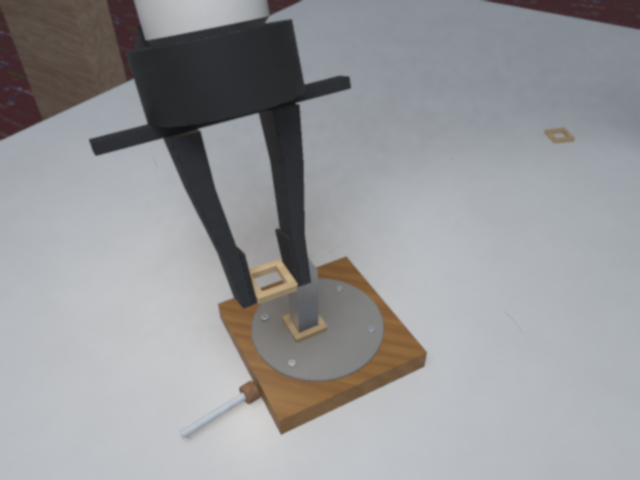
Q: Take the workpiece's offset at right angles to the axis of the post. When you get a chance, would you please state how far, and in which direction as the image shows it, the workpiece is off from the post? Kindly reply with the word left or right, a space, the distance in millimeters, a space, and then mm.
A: left 17.7 mm
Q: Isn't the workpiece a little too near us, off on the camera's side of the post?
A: Yes
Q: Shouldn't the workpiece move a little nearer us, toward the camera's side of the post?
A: No
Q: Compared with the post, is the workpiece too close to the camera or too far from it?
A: Too close
